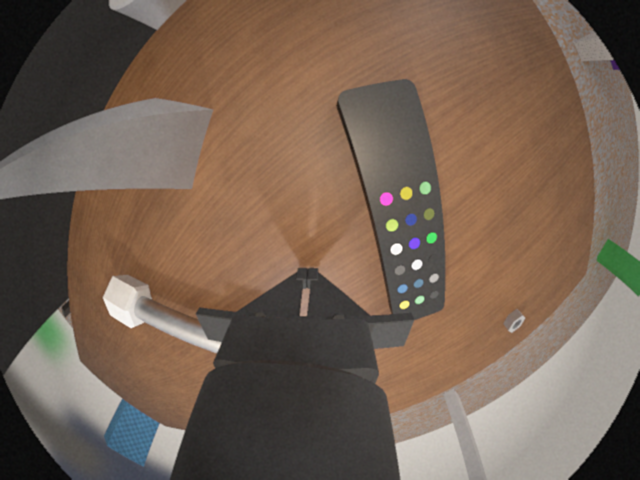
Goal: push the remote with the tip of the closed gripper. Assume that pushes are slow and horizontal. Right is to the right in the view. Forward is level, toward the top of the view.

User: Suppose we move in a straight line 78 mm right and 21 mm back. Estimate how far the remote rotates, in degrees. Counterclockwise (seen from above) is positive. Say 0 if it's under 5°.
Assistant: 17
